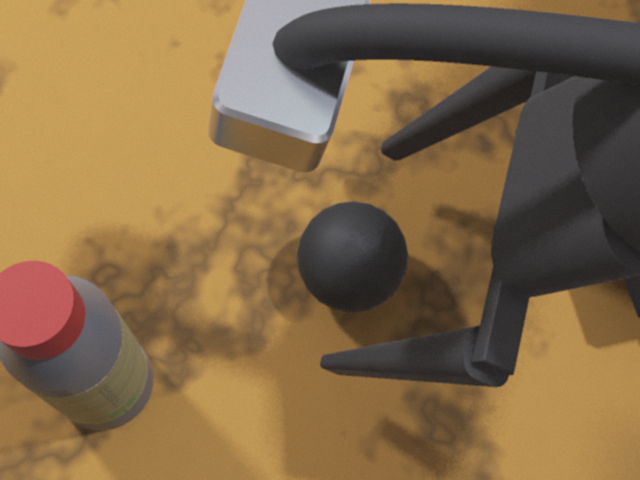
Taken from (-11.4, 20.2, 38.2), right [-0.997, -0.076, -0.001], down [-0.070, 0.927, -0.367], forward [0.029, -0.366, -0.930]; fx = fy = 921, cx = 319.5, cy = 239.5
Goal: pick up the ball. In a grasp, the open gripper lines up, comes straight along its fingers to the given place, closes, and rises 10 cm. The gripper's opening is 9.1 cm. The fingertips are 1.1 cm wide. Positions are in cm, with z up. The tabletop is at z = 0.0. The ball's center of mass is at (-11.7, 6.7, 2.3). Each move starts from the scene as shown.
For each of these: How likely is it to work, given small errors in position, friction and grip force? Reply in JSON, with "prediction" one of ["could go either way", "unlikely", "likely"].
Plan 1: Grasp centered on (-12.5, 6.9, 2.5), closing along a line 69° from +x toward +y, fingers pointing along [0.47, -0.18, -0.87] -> {"prediction": "likely"}
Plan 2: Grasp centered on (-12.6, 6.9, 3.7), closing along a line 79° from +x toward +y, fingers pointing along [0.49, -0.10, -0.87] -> {"prediction": "unlikely"}
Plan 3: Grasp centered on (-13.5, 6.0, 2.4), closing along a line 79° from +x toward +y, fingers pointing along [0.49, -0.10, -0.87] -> {"prediction": "unlikely"}
